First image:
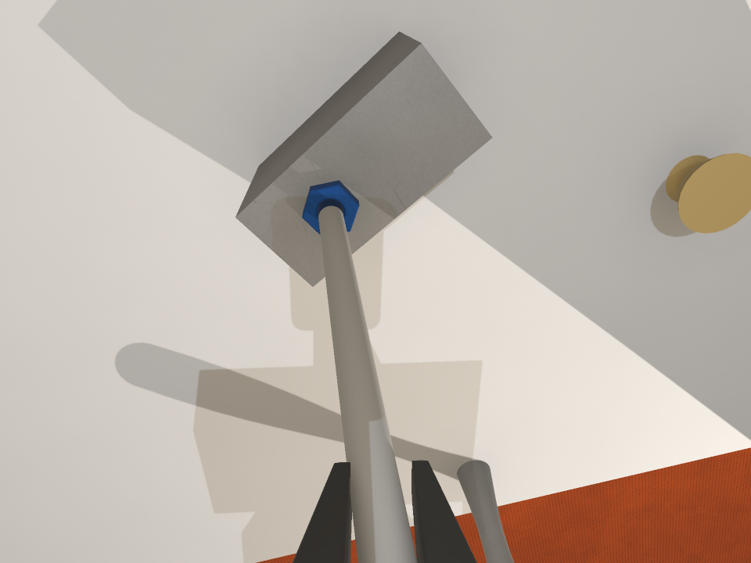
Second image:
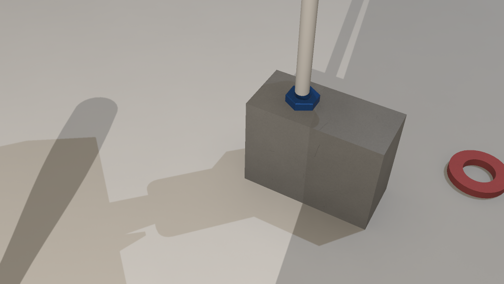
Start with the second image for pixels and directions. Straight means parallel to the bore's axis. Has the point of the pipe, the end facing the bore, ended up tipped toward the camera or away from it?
Away from it

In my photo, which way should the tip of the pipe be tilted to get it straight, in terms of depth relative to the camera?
Toward the camera

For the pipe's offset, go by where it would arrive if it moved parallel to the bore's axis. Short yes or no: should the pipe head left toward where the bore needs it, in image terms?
No
